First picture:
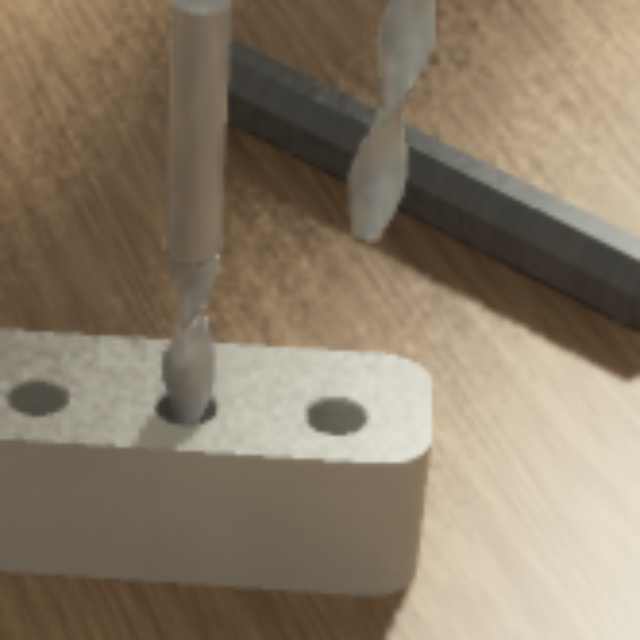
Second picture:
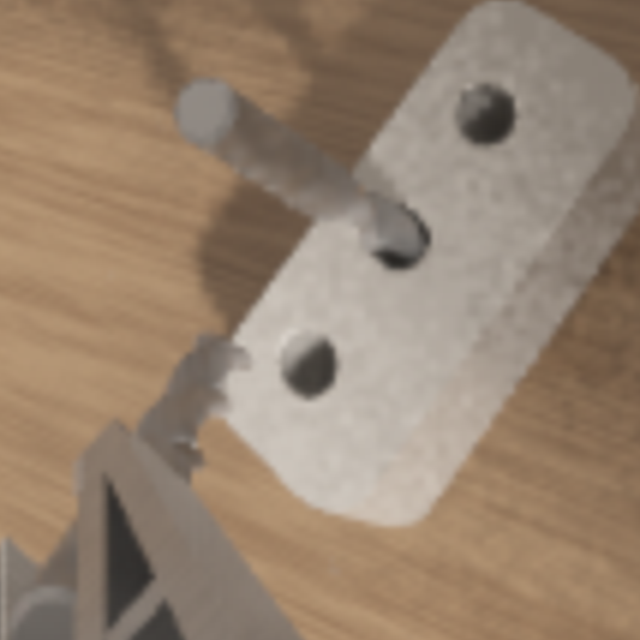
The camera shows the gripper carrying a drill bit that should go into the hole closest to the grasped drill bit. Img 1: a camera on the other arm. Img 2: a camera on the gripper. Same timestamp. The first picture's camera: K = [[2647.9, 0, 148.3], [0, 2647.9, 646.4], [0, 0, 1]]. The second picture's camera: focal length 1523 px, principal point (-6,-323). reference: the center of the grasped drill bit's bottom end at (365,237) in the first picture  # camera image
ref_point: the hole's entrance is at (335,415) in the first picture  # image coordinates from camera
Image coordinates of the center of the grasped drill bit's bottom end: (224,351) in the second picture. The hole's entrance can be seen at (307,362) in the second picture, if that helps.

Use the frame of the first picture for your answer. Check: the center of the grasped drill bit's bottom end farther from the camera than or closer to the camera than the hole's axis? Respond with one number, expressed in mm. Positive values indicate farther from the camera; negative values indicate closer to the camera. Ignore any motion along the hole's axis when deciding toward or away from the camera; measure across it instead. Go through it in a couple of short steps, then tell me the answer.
The first picture: leading end at (365,237), hole at (335,415)
The second picture: leading end at (224,351), hole at (307,362)
Let g be the gap along the axis, d the offset away from the first picture's camera, and s the offset to the right in the first picture
s ≈ 1.7 mm
In the first picture it looks 21.5 mm out along the axis: 0.82 g + 0.58 d = 21.5
In the second picture it looks 8.6 mm out along the axis: 0.39 g - 0.86 d + 0.32 s = 8.6
Solving: g = 24.9 mm, d = 1.9 mm
Answer: 1.9
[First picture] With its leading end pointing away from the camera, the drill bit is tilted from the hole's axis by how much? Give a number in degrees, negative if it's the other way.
-26
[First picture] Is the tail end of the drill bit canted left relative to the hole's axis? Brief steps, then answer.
Leading end at (365,237)
20 mm back along its center line: (399,69)
If it were straight, that would be at (378,87)
The difference has a component of 19.8 px right
At about 8.61 px/mm, that's 19.8 / 8.61 = 2.3 mm
Its tail end leans asin(2.3 / 20) = 7° that way, so its leading end points left
Answer: No
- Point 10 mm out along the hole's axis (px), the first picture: (341,349)
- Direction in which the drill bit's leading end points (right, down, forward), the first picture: [-0.18, 0.95, 0.26]
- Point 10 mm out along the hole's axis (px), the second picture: (274,348)
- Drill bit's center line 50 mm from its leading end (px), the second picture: (133,510)
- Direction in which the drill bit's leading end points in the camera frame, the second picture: [0.29, 0.16, 0.94]
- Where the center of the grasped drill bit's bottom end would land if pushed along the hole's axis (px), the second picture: (310,386)
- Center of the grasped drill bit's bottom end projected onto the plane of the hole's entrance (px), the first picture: (350,407)
